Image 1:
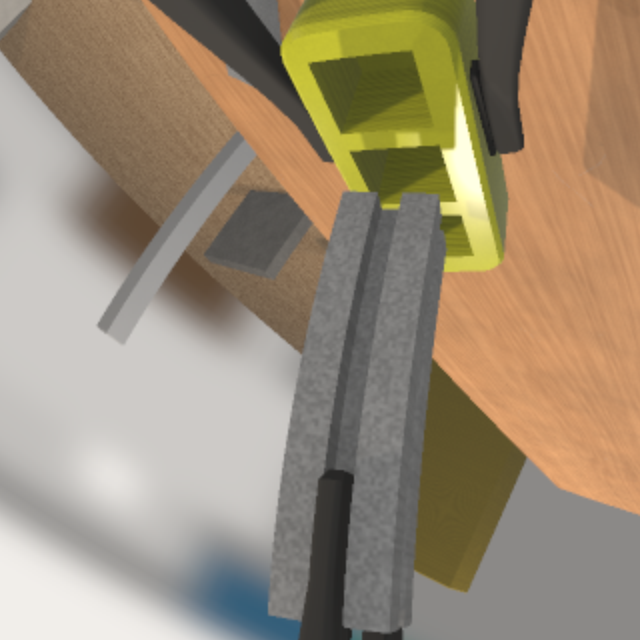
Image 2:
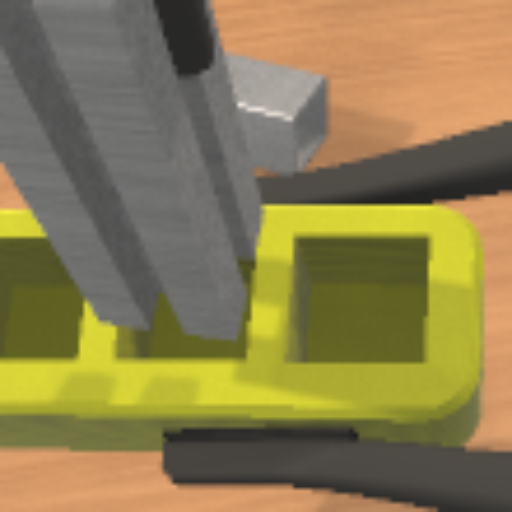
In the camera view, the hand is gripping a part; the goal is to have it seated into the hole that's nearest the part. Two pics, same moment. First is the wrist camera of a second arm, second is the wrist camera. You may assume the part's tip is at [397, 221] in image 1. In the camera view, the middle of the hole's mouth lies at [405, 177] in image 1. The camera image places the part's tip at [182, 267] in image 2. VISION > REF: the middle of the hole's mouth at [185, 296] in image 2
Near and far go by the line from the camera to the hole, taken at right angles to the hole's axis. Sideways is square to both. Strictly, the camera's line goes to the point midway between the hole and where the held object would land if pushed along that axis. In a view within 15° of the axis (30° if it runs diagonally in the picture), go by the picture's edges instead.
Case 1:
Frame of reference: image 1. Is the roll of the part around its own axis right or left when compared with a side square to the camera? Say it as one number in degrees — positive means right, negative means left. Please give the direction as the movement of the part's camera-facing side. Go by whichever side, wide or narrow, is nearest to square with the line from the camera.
-15.9
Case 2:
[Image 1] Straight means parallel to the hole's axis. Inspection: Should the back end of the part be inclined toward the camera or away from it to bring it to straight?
The back end should be inclined 2.4° away from the camera.
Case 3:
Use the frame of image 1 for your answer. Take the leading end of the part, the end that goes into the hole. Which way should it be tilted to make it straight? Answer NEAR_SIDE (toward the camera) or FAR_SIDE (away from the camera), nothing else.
NEAR_SIDE
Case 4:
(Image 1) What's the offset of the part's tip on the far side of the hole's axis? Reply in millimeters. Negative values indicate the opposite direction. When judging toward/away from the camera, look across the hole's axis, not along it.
-3.3
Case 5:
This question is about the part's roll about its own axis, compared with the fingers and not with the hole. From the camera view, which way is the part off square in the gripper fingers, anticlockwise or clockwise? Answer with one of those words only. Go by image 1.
clockwise
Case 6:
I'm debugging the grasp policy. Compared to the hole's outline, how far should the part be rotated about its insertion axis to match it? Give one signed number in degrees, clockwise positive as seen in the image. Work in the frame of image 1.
-6.6°
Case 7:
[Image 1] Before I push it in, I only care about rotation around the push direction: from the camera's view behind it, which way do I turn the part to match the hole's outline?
Counterclockwise
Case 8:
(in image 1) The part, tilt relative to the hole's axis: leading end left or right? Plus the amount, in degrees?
1.4° right
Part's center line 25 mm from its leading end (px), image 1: [376, 327]
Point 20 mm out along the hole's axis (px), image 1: [391, 251]
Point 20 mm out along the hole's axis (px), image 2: [154, 242]
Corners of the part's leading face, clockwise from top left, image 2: [132, 197], [264, 212], [236, 341], [100, 323]
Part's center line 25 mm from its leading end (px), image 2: [148, 186]
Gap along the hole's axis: 14.4 mm
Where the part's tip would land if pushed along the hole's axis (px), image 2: [203, 304]
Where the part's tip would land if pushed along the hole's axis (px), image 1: [407, 168]
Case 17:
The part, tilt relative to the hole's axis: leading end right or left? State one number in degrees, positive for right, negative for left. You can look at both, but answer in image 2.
-2.5
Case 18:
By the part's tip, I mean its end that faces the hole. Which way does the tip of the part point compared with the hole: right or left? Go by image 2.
Left
